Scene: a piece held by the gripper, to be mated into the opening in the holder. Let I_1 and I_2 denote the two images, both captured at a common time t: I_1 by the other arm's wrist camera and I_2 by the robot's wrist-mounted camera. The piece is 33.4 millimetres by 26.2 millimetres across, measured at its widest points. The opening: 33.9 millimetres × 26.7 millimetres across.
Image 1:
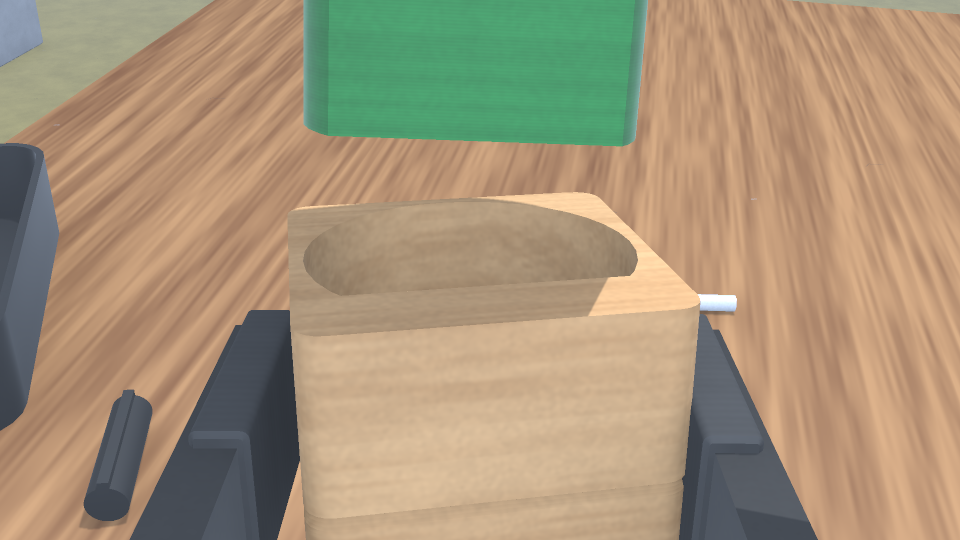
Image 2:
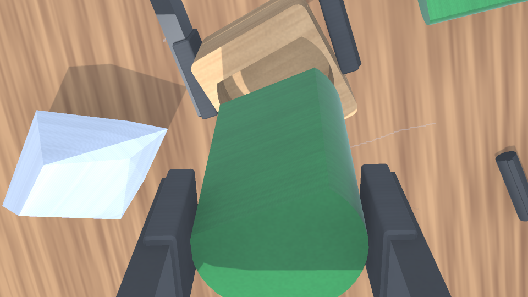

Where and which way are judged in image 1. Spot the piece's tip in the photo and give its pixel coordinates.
(469, 126)
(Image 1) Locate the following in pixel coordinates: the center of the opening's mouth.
(470, 250)
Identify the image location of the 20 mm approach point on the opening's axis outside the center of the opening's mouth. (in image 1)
(470, 53)
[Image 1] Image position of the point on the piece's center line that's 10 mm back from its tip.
(474, 25)
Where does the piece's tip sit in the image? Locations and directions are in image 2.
(280, 115)
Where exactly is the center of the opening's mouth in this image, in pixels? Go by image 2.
(275, 88)
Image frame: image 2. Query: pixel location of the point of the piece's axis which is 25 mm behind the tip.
(279, 165)
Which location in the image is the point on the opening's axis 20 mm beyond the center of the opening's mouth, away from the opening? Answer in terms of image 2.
(275, 114)
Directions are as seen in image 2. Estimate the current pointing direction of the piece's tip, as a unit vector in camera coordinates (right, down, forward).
[0.03, -0.51, 0.86]
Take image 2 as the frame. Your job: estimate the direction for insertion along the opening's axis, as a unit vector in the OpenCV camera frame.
[0.01, -0.43, 0.90]
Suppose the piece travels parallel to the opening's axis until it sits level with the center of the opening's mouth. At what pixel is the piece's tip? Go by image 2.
(279, 100)
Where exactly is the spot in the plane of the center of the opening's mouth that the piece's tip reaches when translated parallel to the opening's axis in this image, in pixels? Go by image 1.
(470, 238)
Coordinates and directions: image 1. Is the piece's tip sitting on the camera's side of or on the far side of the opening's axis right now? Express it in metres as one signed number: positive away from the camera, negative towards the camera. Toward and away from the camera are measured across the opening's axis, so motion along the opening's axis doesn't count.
0.0037
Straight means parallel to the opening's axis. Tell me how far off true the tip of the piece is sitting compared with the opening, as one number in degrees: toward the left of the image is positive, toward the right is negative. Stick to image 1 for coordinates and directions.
3°
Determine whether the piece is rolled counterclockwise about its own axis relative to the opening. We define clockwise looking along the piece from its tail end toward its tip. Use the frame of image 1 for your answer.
No
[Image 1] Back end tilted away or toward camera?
away
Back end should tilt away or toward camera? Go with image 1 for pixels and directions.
toward
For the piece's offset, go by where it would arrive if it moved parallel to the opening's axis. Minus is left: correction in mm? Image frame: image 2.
-1.2 mm
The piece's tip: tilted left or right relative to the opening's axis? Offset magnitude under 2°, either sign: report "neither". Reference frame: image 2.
neither
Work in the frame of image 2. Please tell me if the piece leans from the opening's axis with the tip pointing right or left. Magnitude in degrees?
1° right
